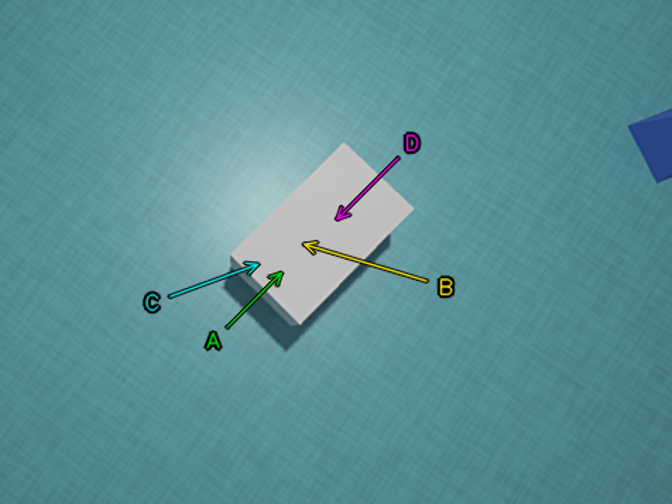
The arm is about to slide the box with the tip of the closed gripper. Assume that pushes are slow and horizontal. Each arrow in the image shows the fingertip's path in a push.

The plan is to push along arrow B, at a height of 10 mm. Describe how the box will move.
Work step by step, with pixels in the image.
The push goes from (426, 281) to (304, 244).
In the image, it goes mostly left.
The center of mass is at (315, 239). Projected to the push's height, it's at (312, 242).
The push's line passes through the center of mass.
Pushing left, through the center of mass, slides it with almost no turn.
Answer: It slides along with almost no turn.
